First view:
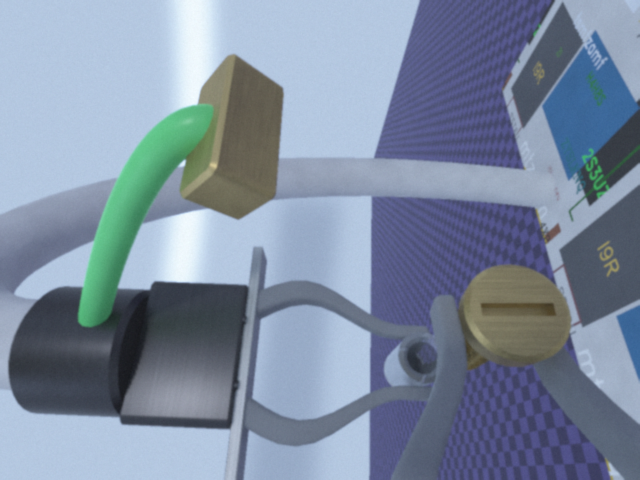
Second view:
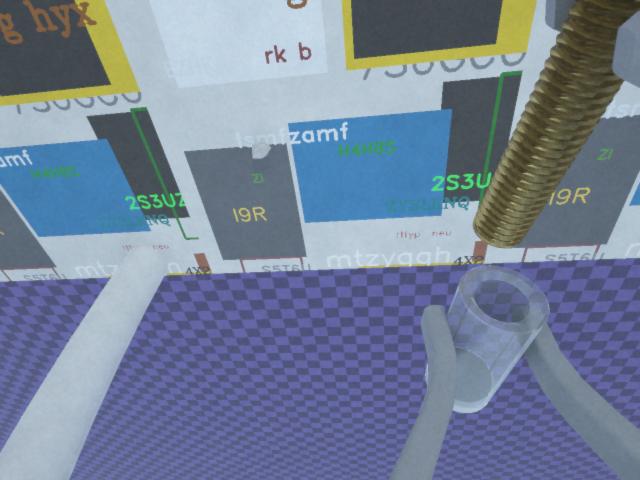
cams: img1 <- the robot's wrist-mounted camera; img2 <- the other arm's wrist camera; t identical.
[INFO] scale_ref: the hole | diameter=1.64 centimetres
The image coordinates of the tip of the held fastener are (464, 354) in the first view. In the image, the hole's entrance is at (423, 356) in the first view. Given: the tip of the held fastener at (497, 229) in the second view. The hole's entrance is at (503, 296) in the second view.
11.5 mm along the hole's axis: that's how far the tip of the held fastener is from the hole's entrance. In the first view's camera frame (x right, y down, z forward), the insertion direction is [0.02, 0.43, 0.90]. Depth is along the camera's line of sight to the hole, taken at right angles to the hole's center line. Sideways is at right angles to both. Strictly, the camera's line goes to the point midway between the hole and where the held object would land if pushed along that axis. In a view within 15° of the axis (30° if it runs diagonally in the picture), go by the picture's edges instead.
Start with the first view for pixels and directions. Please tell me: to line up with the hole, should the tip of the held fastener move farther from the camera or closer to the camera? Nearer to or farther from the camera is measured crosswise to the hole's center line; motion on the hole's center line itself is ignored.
Closer

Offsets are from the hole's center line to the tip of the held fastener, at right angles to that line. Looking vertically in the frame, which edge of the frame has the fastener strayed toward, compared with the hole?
The bottom edge

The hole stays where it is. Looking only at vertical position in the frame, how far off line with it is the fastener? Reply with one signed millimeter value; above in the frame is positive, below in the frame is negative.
-8.2 mm

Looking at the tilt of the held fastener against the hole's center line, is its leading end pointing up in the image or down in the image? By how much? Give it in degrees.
3.7 degrees down

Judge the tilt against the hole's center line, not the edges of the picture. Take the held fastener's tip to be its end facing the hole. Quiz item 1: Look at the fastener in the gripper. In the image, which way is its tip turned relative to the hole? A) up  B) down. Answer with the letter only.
B

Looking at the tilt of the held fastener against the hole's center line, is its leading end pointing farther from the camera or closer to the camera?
Farther

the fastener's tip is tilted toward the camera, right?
no
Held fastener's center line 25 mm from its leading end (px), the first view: (475, 344)
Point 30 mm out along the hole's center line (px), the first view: (438, 346)
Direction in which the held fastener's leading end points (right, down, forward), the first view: [0.14, 0.43, 0.89]
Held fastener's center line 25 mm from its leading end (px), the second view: (530, 168)
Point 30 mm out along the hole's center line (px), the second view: (543, 221)
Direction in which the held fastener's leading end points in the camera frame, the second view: [0.01, 0.63, 0.78]
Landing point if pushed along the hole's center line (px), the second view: (486, 255)
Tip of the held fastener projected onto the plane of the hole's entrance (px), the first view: (457, 357)

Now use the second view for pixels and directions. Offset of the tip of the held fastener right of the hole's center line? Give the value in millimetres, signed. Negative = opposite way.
-9.7
